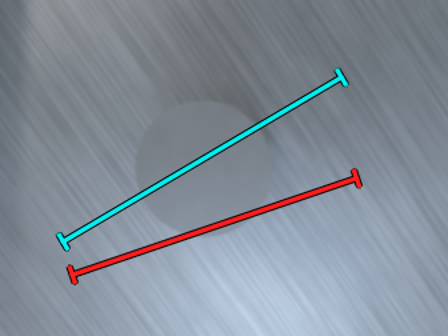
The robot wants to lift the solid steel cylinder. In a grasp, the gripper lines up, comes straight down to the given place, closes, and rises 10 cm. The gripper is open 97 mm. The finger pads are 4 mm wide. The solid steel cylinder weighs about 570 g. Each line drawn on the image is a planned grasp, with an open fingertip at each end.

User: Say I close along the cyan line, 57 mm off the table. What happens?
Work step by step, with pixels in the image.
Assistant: Open fingertips: (63, 241) and (341, 77)
Way in: clear.
Between the pads: nothing. They close 5 mm short of it.
Answer: The fingers miss it, and close on air.
